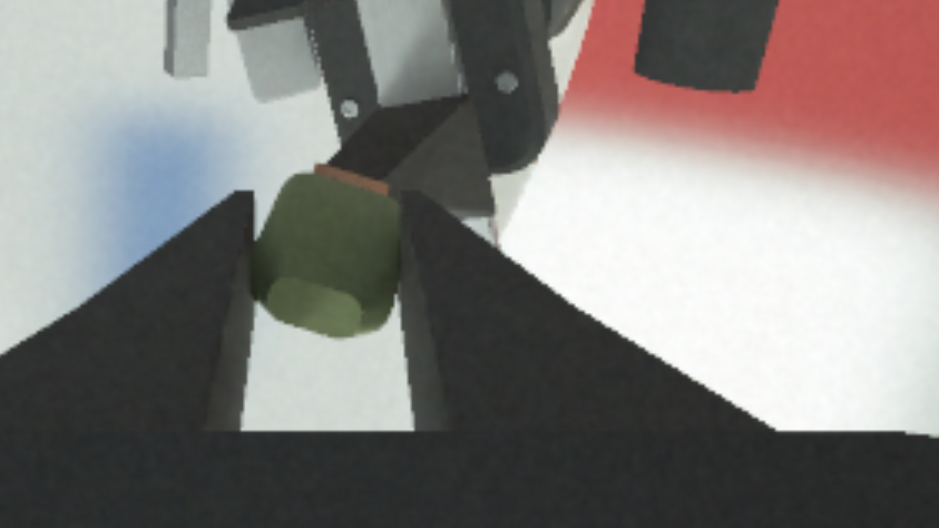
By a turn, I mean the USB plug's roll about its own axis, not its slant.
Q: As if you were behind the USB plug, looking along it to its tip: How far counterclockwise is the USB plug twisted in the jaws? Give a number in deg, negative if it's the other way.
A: -16

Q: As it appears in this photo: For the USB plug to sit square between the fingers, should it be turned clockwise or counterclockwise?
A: counterclockwise

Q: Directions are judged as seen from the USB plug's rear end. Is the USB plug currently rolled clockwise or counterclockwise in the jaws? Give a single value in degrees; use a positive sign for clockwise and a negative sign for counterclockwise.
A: 16
